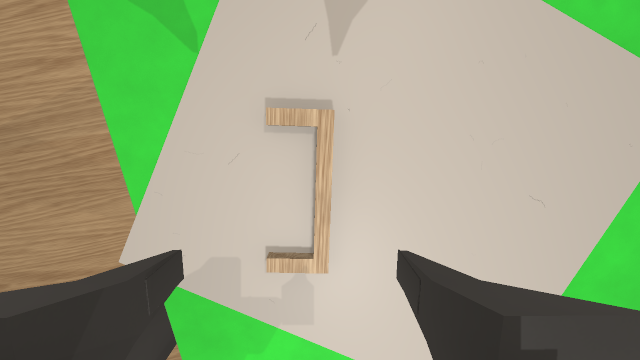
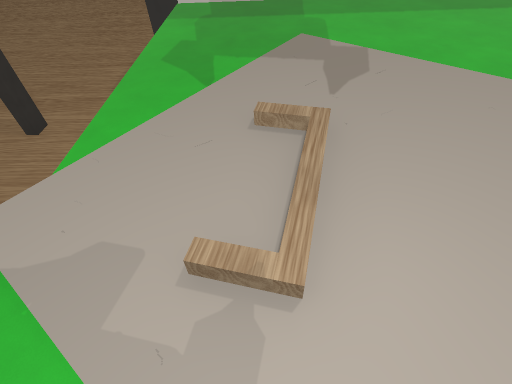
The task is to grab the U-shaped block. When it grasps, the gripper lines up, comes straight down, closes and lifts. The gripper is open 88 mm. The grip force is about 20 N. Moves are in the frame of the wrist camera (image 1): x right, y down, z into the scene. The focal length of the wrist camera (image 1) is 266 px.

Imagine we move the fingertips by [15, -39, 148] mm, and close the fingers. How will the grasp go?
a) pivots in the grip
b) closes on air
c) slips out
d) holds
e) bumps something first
d
